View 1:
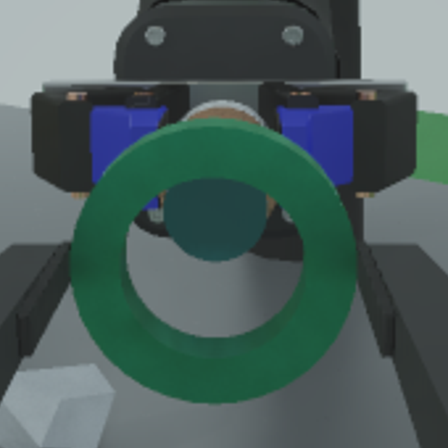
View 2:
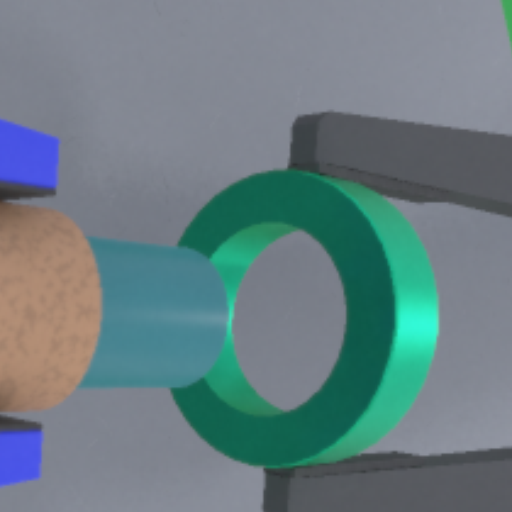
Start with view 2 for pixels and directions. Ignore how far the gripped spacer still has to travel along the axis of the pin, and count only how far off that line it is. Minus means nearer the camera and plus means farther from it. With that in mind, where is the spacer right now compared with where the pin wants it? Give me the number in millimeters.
+2 mm
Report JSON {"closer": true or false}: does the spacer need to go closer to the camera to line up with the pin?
{"closer": true}
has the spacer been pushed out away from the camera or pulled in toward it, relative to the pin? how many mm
pushed out away from the camera, 2 mm
